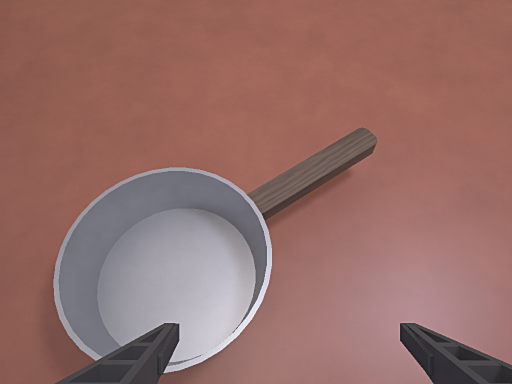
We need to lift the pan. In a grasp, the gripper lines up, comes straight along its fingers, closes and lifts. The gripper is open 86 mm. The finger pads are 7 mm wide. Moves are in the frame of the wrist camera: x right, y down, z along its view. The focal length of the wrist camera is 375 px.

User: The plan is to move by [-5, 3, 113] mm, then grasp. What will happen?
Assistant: The fingers miss it, and close on air.

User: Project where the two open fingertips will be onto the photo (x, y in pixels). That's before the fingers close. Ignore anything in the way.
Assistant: [204, 275] and [329, 275]

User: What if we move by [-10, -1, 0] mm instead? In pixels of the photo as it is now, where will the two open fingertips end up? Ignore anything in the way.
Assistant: [154, 329] and [373, 329]

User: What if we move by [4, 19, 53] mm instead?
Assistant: [207, 330] and [369, 330]

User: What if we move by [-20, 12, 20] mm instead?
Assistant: [144, 340] and [337, 341]
